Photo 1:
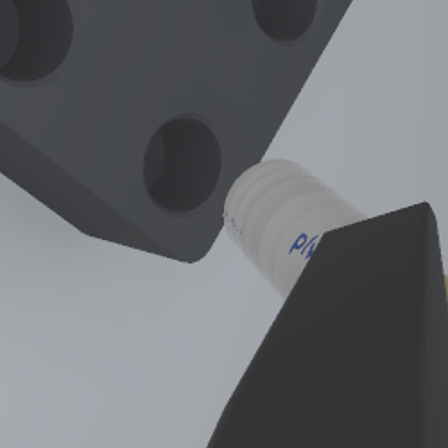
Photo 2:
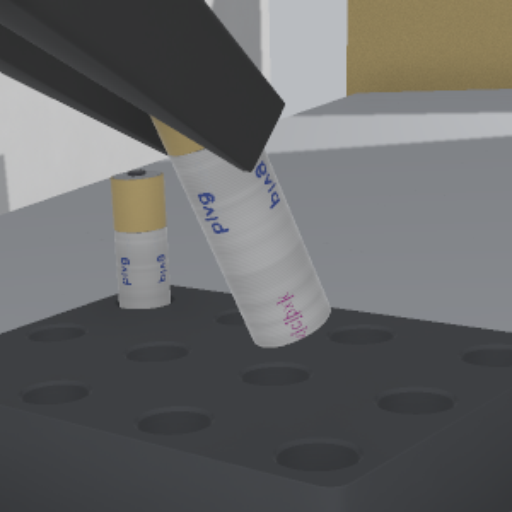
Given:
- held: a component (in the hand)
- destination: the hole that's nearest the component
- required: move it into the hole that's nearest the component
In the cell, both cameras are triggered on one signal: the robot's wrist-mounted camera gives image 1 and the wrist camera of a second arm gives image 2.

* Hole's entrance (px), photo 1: (186, 165)
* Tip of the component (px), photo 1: (272, 208)
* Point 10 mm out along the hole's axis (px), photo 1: (217, 170)
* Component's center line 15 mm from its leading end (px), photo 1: (304, 237)
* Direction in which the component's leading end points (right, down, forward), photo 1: [-0.39, -0.23, 0.89]
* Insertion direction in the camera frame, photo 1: [-0.70, -0.06, 0.71]
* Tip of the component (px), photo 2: (292, 325)
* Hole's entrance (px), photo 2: (317, 453)
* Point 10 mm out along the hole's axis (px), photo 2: (317, 413)
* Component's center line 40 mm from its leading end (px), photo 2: (221, 164)
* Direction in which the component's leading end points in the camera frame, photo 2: [0.45, 0.76, 0.47]
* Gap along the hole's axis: 32.6 mm
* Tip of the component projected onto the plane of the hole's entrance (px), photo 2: (293, 460)
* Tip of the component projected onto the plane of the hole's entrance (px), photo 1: (163, 187)
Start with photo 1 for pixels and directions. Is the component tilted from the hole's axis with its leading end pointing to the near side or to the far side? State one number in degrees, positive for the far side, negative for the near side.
+19
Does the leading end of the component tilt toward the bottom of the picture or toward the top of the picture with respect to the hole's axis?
Up
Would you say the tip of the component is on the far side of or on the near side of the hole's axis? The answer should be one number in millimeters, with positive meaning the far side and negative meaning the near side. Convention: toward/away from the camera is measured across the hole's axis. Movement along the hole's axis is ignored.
-4.7
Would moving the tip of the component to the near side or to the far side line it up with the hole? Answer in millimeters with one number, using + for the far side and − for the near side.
+4.7
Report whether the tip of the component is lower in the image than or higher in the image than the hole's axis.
Lower
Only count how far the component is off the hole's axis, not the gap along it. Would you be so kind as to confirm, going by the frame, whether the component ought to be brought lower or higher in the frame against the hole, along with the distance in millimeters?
Higher, 5.1 mm
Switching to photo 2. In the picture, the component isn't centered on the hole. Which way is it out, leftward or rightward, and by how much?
Leftward, 5.5 mm
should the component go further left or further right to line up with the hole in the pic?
further right
